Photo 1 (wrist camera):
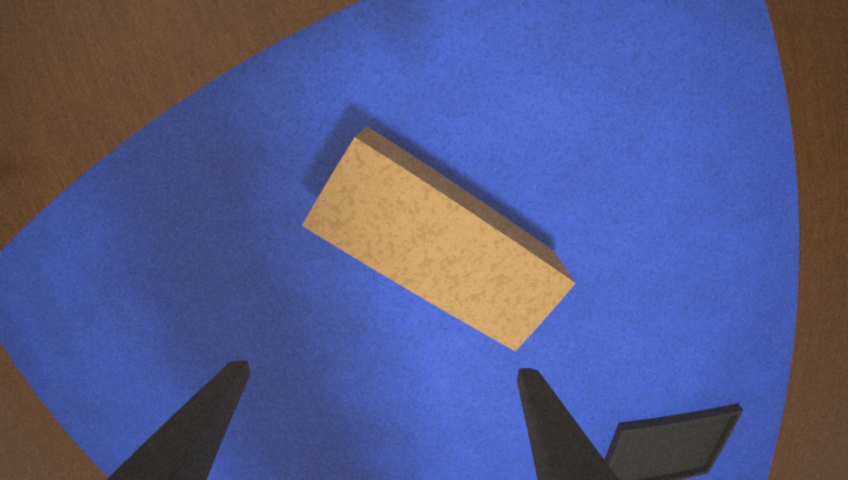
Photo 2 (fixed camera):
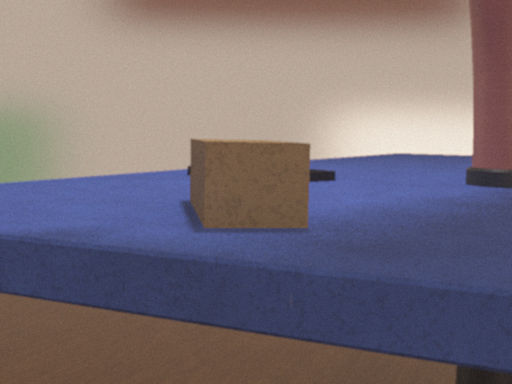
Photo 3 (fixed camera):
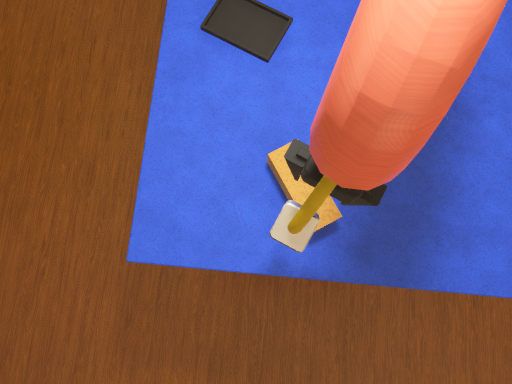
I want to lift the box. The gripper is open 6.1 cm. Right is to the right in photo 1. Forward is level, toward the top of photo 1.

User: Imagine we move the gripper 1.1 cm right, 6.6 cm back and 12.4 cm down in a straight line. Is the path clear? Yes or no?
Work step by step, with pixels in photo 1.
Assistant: Path of the gripper's tip: (379, 375) to (427, 325)
Height above the table: 19.6 cm to 7.2 cm
Nothing is in the way.
Answer: Yes
